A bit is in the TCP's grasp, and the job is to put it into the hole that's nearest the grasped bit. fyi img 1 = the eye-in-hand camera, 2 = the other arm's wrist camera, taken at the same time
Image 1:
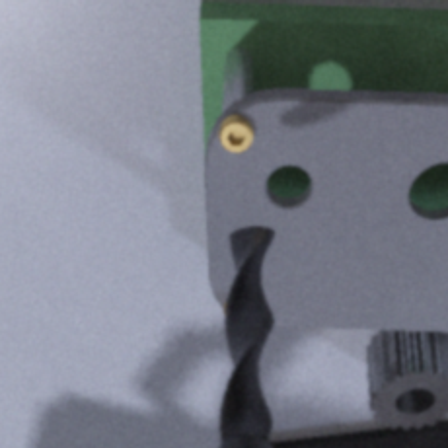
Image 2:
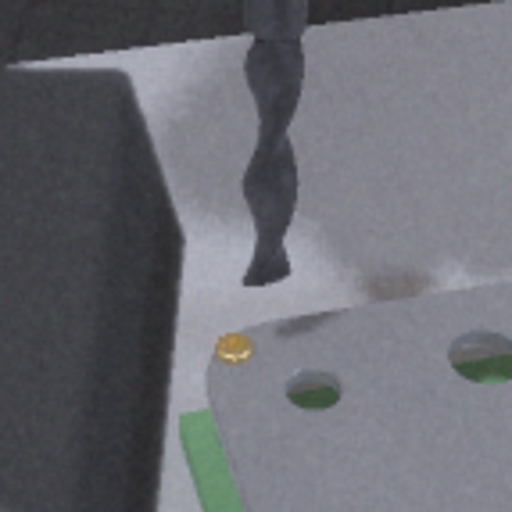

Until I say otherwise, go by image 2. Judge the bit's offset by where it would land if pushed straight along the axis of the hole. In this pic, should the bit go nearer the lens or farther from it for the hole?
Nearer
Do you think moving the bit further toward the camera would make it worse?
No
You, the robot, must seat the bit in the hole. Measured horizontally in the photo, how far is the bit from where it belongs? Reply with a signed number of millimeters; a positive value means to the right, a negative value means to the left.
-7.5 mm
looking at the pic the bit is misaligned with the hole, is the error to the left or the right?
to the left
